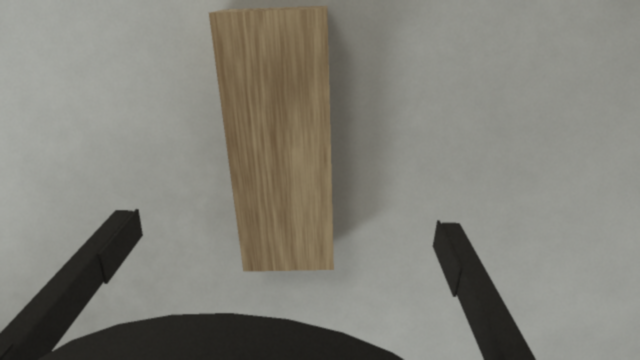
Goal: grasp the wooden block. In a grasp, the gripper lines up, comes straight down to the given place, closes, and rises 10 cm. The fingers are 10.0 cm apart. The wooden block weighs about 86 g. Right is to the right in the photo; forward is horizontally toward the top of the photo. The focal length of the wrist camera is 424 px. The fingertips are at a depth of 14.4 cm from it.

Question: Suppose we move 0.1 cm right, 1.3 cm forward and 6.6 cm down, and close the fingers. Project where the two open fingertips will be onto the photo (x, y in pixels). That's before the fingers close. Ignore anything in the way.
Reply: (193, 127) and (407, 135)

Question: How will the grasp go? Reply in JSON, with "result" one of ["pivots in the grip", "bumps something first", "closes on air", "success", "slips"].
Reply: {"result": "success"}

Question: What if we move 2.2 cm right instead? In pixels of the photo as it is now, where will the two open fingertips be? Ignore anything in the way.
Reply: (204, 222) and (498, 233)

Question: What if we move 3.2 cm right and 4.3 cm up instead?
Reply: (199, 312) and (604, 327)

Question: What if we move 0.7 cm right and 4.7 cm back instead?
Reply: (179, 327) and (438, 337)

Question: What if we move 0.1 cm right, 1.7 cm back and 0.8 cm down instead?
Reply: (159, 250) and (426, 260)
